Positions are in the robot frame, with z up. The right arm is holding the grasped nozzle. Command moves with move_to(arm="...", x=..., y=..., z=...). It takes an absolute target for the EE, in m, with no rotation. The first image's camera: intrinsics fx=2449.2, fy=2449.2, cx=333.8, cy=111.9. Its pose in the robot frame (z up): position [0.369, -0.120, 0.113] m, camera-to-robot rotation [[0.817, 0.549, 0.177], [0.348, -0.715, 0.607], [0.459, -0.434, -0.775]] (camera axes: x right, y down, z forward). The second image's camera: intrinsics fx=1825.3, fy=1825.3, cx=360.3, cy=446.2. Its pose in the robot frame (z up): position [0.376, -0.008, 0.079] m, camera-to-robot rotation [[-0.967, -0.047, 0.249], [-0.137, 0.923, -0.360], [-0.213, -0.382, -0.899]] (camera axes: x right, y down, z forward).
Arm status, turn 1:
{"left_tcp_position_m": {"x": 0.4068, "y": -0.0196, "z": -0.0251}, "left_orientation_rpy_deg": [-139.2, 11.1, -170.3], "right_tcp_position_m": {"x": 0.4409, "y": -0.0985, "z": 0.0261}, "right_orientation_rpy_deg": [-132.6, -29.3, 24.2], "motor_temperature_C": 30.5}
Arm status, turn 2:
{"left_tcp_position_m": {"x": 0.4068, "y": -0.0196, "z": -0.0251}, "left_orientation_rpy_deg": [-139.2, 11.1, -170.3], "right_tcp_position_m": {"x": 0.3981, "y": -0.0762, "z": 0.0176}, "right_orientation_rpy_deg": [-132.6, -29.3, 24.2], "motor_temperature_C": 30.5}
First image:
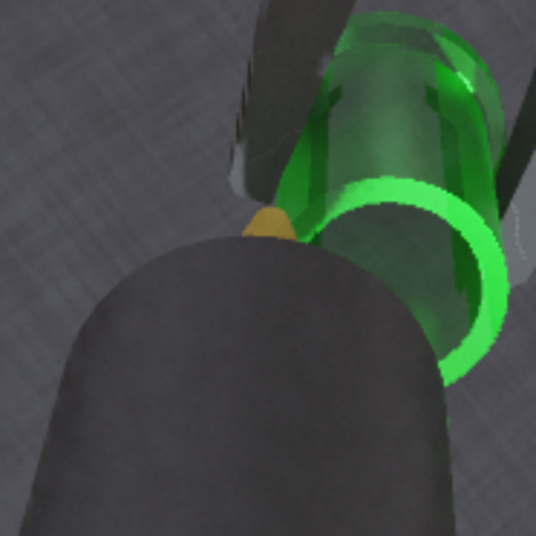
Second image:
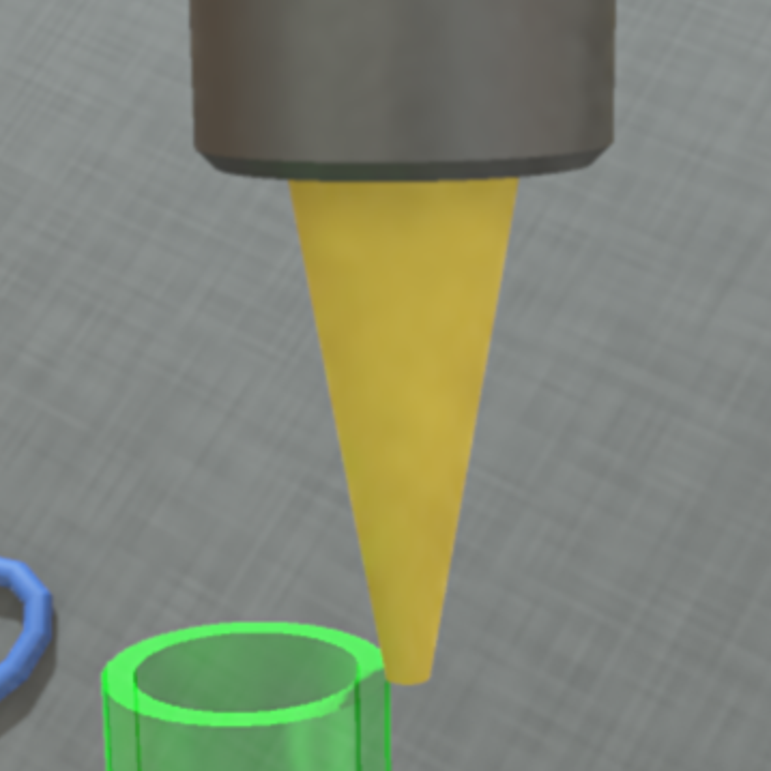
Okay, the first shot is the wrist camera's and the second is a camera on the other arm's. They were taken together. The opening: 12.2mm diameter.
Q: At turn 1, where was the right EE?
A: {"x": 0.4409, "y": -0.0985, "z": 0.0261}
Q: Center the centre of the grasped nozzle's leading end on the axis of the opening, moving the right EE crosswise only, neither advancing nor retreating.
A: move_to(arm="right", x=0.4069, y=-0.0759, z=0.0180)
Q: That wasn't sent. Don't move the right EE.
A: move_to(arm="right", x=0.3981, y=-0.0762, z=0.0176)
